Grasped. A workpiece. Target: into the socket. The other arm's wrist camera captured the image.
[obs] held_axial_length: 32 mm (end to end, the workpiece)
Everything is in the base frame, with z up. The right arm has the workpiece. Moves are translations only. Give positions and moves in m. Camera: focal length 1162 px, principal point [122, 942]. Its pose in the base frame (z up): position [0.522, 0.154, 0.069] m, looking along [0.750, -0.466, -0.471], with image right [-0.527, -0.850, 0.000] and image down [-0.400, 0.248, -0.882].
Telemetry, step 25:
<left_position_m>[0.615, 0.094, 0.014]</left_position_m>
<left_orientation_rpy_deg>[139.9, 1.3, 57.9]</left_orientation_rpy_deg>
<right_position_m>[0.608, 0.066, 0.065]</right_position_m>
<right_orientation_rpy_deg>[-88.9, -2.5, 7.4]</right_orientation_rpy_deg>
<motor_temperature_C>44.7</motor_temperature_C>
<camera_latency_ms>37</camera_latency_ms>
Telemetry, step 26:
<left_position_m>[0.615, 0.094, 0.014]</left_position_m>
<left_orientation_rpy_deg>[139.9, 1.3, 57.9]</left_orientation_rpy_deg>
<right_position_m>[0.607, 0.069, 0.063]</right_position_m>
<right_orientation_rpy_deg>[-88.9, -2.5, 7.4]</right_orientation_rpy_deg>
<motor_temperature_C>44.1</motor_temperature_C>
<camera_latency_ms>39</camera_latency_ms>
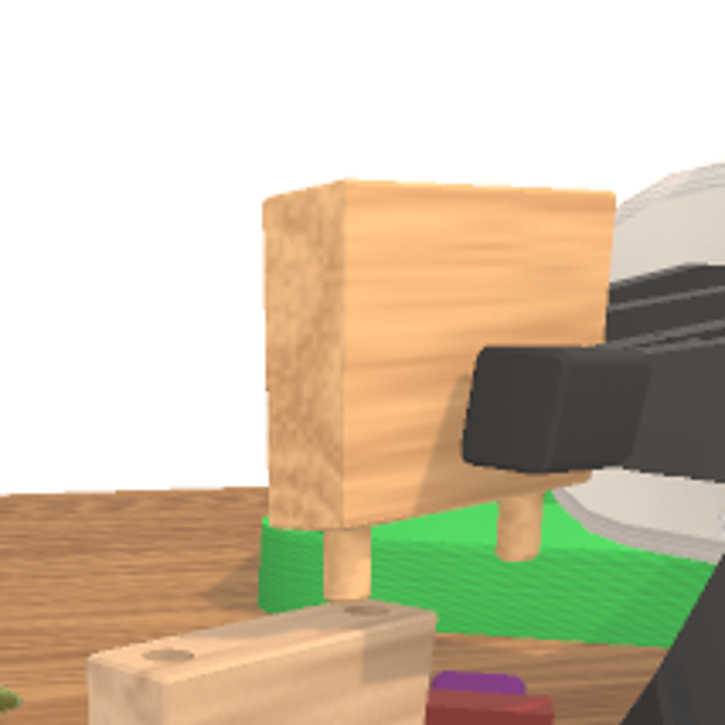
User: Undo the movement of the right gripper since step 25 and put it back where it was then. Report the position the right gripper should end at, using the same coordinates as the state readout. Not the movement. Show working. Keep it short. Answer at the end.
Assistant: Now at [0.607, 0.069, 0.063]
Move by [0.001, -0.003, 0.002]
x: 0.607 + 0.001 = 0.608
y: 0.069 - 0.003 = 0.066
z: 0.063 + 0.002 = 0.065
Answer: [0.608, 0.066, 0.065]
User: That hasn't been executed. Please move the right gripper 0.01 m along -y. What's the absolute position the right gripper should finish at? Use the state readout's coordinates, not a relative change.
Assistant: [0.607, 0.059, 0.063]
